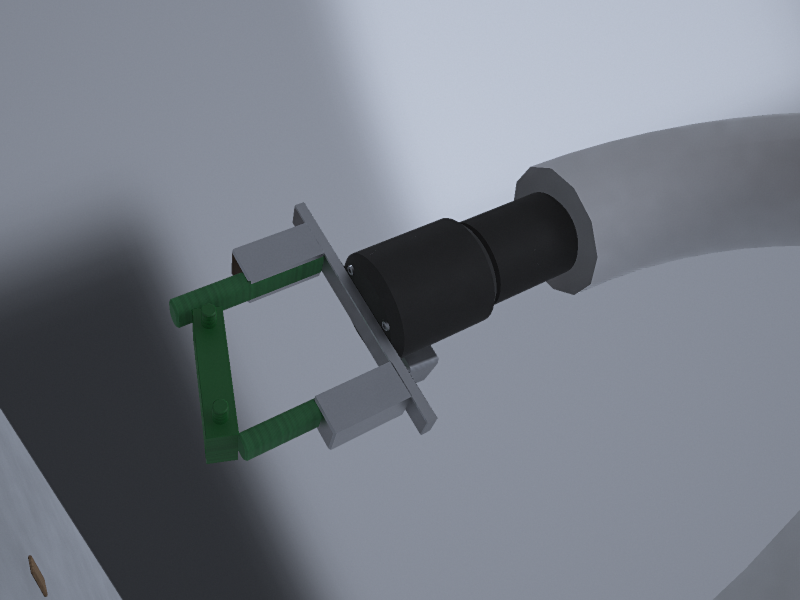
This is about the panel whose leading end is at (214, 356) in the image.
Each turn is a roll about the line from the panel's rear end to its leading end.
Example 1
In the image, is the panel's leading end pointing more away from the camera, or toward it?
Toward
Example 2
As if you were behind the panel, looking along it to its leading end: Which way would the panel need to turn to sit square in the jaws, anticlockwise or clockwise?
Clockwise
